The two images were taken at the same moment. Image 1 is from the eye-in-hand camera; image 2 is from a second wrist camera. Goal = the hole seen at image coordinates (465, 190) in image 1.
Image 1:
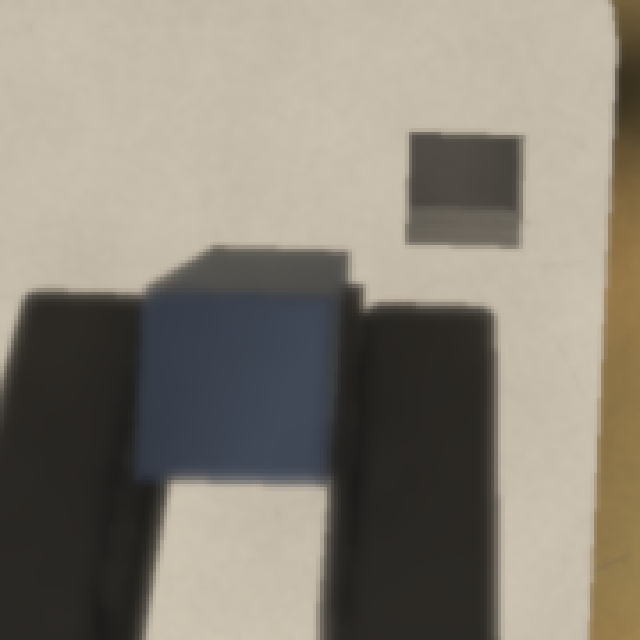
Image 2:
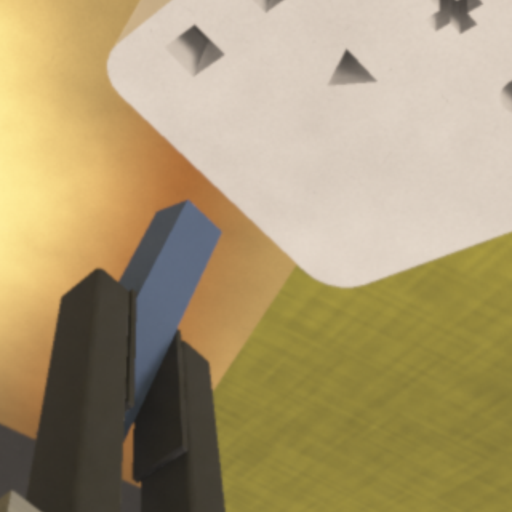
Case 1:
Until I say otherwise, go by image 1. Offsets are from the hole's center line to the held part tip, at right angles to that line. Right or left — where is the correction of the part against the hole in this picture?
Right

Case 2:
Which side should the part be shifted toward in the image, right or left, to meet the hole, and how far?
Right, 12.6 mm

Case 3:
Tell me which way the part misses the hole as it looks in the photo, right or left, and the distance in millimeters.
Left, 12.6 millimeters

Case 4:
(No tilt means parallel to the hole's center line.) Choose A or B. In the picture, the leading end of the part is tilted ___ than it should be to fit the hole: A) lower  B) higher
A

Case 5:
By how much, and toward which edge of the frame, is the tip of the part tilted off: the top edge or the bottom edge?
11° toward the bottom edge

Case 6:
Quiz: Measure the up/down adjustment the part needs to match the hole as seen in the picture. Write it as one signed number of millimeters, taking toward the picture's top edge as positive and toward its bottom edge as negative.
-0.7 mm

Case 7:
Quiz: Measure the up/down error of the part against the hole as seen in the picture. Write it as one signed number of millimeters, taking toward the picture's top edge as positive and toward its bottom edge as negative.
+0.7 mm
